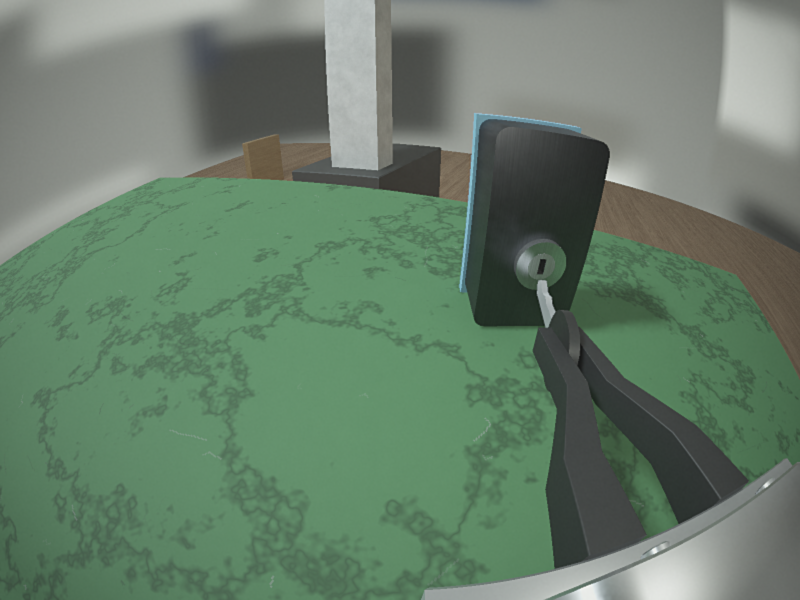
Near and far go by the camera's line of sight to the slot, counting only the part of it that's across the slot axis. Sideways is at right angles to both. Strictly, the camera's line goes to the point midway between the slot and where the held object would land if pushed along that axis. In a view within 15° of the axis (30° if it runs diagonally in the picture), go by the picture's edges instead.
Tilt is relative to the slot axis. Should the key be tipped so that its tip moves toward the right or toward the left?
Its tip should move toward the left.
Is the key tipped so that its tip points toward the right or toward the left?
Its tip points toward the right.
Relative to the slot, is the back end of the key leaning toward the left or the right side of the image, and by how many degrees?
Toward the left side, 7 degrees
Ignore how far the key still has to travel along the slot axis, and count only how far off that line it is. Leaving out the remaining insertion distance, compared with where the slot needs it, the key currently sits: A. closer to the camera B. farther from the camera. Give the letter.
B
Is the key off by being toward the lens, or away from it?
Away from the lens, 2.7 mm.
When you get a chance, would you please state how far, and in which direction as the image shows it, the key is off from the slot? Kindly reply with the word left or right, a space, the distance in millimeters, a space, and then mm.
left 4.1 mm
